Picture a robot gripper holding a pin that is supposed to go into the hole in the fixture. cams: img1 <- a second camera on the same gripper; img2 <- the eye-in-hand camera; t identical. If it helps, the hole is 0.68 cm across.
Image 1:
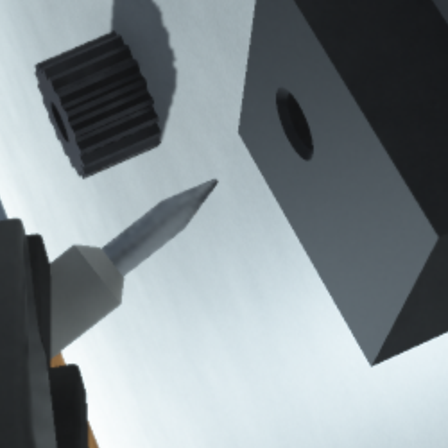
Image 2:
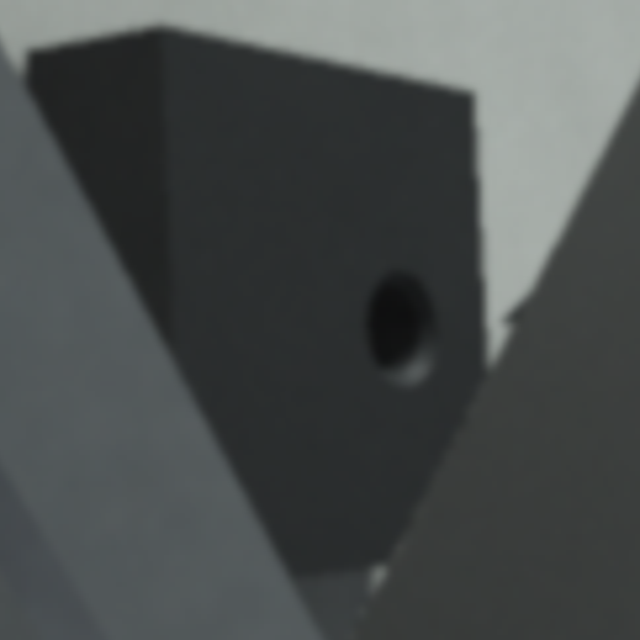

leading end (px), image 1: (216, 180)
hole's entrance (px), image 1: (294, 124)
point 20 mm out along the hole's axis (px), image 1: (128, 196)
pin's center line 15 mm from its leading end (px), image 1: (107, 266)
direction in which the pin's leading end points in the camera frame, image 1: [0.78, -0.61, -0.08]
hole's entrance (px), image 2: (402, 328)
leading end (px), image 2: (504, 321)
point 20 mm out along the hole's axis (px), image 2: (634, 302)
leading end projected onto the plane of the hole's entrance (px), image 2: (380, 335)
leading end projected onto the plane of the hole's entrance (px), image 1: (306, 140)
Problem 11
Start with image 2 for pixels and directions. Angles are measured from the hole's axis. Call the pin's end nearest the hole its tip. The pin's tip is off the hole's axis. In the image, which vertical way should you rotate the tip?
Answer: Up
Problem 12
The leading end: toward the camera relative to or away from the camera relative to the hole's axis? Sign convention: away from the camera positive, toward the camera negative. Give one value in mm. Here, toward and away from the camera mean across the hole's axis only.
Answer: -2.7
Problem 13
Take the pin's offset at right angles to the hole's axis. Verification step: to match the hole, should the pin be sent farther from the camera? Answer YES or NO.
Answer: YES
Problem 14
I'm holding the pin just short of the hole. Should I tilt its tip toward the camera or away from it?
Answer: Toward the camera.
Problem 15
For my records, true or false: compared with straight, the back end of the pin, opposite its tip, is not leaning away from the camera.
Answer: True
